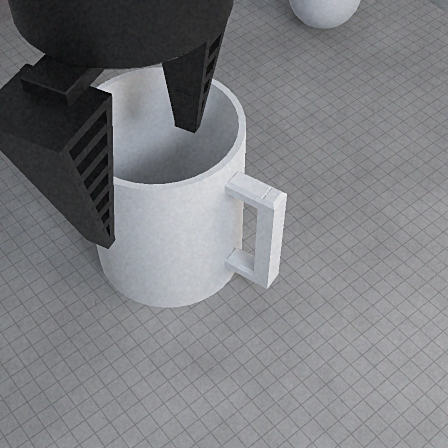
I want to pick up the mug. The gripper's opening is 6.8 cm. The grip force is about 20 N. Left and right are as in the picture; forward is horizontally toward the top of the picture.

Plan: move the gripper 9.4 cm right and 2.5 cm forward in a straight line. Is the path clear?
Yes
